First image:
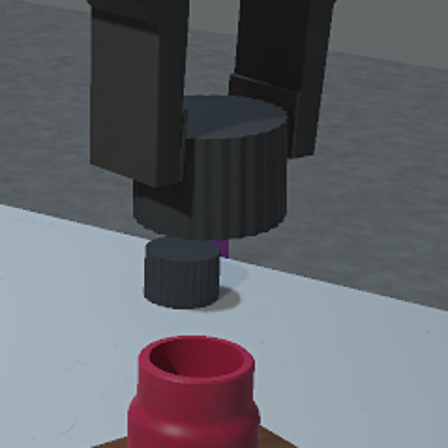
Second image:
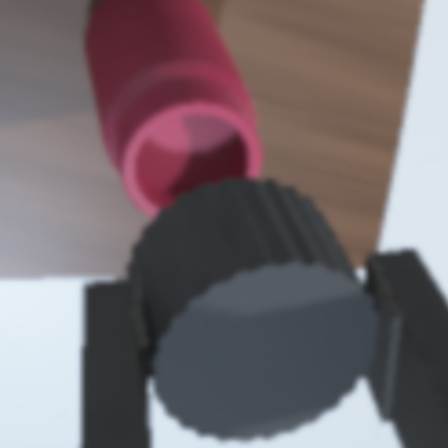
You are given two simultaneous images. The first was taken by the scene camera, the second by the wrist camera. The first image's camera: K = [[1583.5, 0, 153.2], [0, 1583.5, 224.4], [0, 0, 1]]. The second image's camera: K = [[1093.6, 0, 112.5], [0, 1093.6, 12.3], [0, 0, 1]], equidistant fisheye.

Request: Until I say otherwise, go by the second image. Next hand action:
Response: Tilt the held lid's rear end 2 degrees left, pivoting on its leading end. Shift the held lid 2.0 mm farther from the camera. Then push it straight on.
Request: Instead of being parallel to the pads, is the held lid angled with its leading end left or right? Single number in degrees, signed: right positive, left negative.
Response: -5
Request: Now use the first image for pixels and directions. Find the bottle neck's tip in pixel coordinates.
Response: (196, 357)
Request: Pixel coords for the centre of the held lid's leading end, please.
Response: (209, 213)
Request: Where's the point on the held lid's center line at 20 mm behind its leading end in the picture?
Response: (209, 130)
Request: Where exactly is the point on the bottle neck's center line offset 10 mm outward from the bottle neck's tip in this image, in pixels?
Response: (198, 319)
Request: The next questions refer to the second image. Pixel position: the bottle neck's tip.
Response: (192, 165)
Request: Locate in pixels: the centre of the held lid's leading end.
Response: (230, 267)
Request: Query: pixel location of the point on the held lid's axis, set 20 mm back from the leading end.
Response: (262, 343)
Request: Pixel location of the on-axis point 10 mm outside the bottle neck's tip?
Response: (201, 192)
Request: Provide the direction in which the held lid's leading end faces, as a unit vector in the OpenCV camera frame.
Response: [-0.15, -0.39, 0.91]
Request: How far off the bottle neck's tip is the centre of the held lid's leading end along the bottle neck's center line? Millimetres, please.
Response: 37.1 mm
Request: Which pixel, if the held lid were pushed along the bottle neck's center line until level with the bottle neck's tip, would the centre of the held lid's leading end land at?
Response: (191, 156)
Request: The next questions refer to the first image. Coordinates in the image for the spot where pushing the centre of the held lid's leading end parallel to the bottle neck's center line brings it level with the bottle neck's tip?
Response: (202, 360)
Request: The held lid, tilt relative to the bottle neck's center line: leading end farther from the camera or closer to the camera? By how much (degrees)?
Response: farther, 1 degree
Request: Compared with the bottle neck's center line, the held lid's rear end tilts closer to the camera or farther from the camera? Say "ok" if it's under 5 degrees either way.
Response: ok
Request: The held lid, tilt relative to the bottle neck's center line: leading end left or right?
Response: right
